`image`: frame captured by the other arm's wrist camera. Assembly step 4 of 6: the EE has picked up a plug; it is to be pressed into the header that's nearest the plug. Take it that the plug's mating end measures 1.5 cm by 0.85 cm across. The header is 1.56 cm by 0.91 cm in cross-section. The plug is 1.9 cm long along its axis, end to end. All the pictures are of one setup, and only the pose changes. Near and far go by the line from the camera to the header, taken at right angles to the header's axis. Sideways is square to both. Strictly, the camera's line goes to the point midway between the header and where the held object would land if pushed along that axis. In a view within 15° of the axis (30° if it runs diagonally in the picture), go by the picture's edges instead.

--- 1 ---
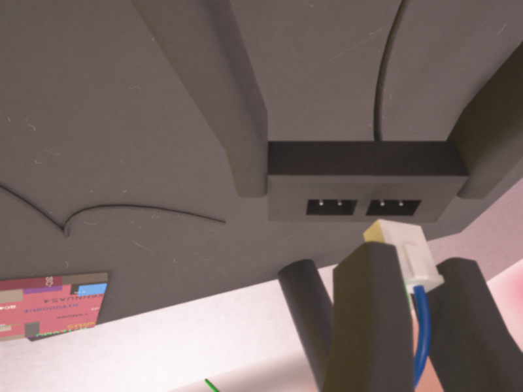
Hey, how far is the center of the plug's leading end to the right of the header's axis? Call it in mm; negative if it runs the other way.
-2

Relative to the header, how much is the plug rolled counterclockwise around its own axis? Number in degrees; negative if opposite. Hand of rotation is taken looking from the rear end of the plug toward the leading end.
-19

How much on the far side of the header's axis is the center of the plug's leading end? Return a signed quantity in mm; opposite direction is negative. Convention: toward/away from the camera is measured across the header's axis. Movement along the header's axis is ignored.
0

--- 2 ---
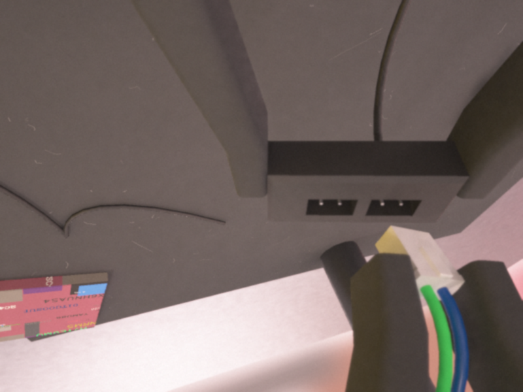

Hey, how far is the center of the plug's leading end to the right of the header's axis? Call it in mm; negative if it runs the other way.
0

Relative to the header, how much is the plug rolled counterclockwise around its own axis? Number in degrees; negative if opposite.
-24

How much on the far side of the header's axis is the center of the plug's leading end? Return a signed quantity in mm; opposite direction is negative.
+3

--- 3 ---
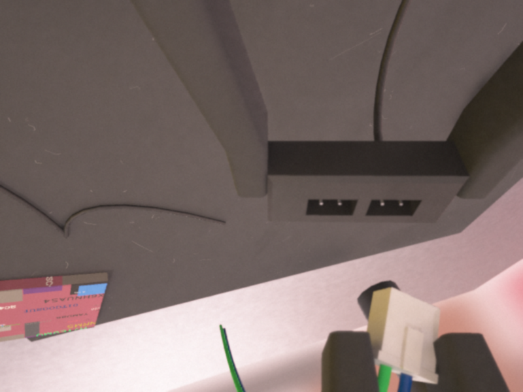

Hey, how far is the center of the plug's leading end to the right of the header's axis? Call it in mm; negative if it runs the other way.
-3

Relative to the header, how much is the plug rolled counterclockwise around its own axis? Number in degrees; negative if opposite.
-19

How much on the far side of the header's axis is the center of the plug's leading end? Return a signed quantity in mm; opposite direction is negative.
+2

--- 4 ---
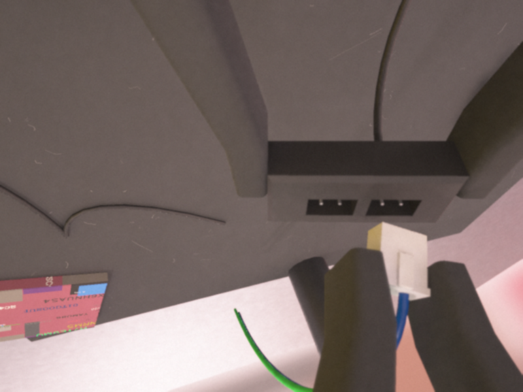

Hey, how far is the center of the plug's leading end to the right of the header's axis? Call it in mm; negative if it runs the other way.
-1

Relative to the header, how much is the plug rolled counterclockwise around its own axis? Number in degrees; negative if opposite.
-16

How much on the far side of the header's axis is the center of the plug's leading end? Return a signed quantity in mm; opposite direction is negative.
+3

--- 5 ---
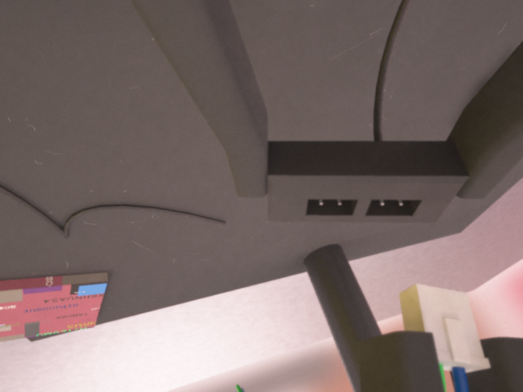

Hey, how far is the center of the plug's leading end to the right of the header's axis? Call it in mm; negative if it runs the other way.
+4

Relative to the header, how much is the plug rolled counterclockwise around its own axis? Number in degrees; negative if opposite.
-14

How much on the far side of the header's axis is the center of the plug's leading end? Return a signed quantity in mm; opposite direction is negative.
+4
